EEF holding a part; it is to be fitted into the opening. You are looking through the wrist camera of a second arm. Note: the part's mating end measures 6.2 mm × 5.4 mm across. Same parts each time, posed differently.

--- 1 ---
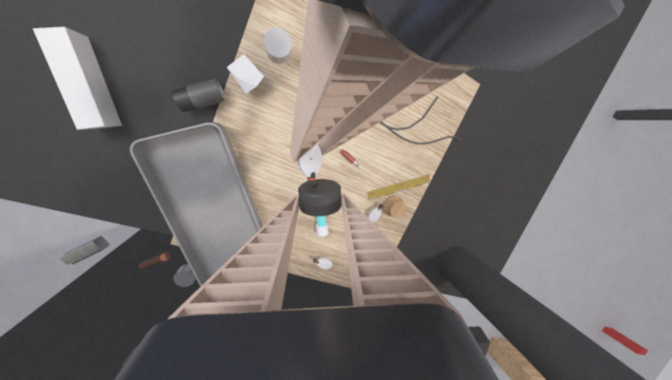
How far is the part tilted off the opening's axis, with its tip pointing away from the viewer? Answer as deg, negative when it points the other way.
0

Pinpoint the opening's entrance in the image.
[314, 185]

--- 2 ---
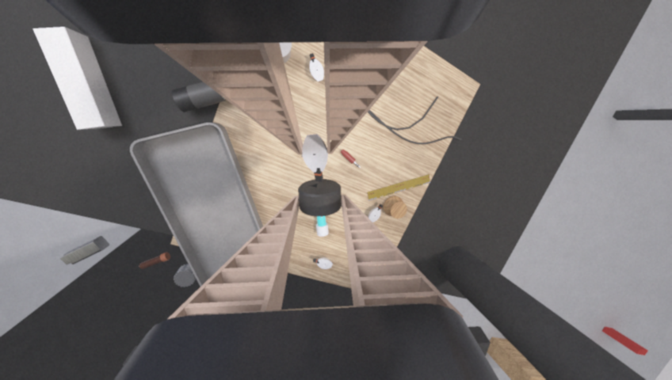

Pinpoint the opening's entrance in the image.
[314, 185]

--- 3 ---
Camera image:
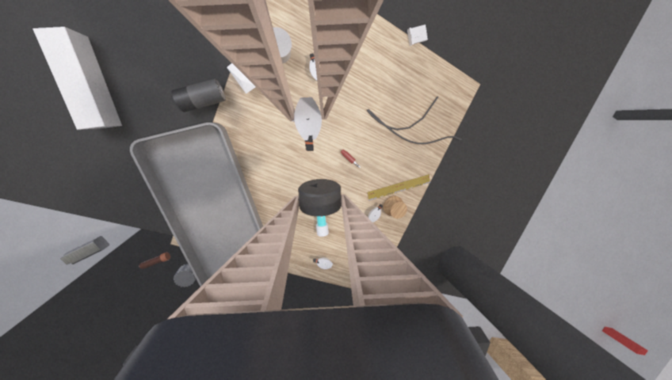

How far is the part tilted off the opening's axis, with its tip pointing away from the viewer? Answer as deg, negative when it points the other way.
-2

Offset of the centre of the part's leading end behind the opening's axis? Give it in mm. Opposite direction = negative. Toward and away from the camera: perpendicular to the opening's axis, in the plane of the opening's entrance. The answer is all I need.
-4.0

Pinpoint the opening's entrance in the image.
[314, 185]

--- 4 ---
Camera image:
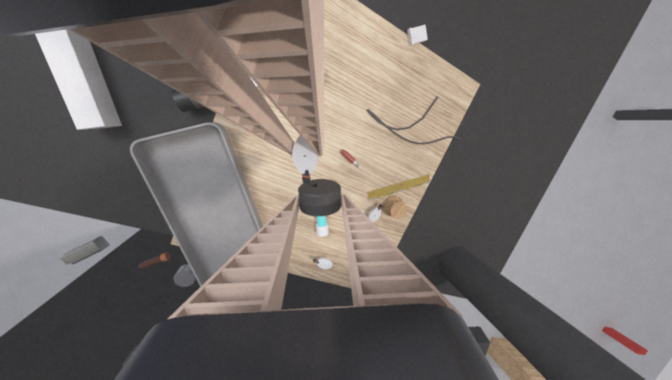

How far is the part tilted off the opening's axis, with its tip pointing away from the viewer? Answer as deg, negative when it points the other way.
0

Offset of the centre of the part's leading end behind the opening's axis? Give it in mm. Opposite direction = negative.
-2.0

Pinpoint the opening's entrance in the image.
[314, 185]

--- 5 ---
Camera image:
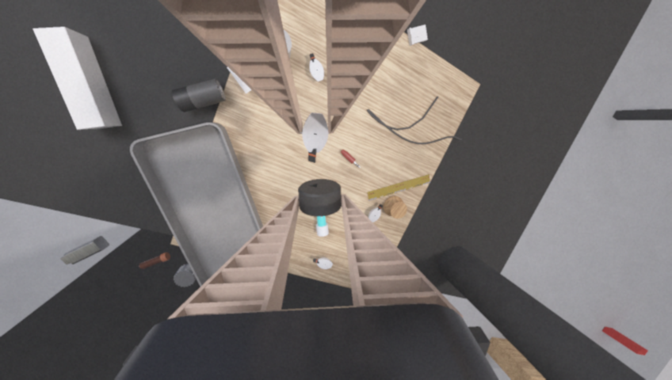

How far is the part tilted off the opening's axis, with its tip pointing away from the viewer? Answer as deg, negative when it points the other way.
+6

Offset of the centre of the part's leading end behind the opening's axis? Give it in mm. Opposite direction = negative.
+1.7

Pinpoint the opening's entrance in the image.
[314, 185]

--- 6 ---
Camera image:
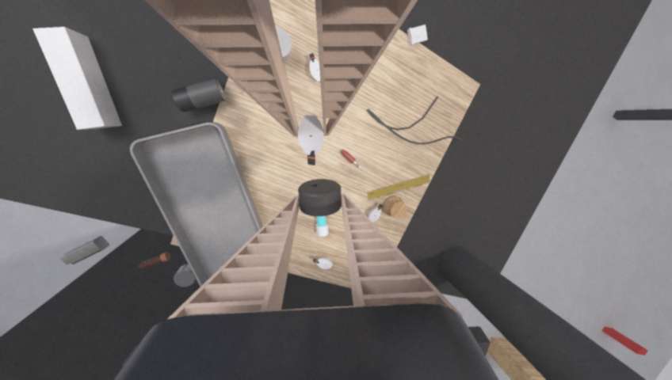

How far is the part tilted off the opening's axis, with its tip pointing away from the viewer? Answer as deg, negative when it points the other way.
0

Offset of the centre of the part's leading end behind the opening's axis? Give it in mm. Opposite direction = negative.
0.0

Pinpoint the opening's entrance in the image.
[314, 185]

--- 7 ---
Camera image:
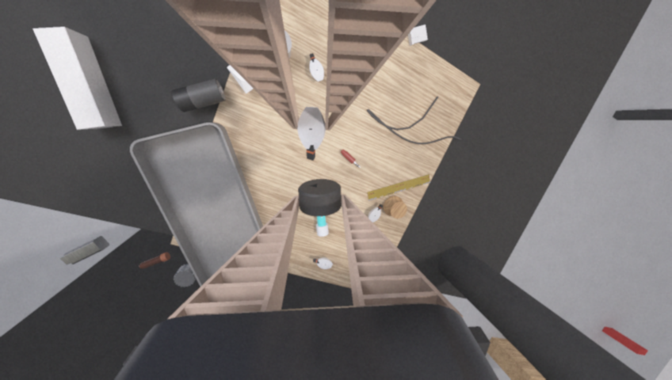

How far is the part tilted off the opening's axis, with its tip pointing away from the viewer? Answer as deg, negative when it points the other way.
+3

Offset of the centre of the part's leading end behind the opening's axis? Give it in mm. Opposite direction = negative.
-6.1

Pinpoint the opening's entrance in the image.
[314, 185]

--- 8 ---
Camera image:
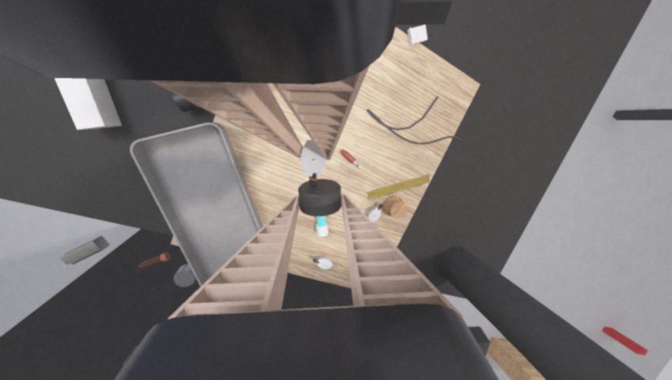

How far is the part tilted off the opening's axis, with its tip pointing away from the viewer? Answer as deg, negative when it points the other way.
+2

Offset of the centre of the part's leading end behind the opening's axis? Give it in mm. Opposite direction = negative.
-0.4

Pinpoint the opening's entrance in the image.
[314, 185]
